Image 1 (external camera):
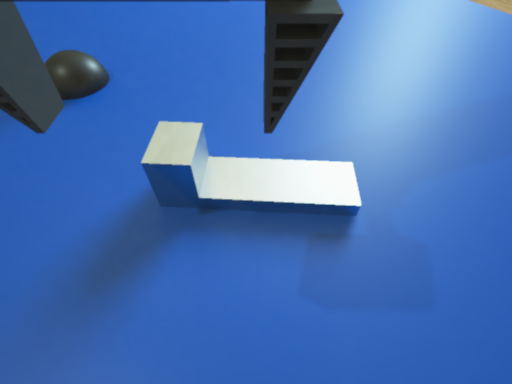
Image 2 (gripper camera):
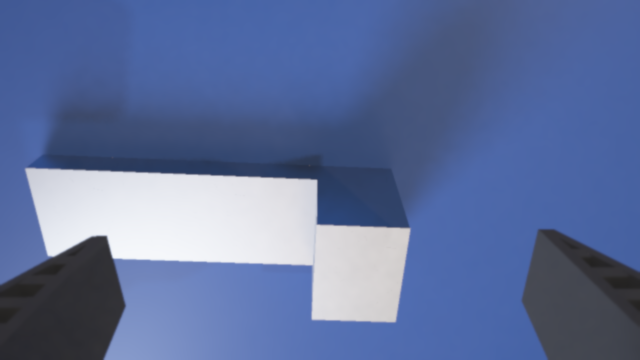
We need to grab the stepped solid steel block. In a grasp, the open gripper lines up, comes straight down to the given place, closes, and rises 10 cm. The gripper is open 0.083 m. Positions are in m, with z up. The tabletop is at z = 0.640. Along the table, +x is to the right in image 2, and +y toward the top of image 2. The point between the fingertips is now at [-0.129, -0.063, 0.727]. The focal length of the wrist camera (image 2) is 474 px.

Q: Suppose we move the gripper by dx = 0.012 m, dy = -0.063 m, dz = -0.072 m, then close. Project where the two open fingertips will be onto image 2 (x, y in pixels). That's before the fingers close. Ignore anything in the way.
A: [246, 285] and [455, 282]

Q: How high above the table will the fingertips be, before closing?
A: 0.015 m

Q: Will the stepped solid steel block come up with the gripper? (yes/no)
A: yes
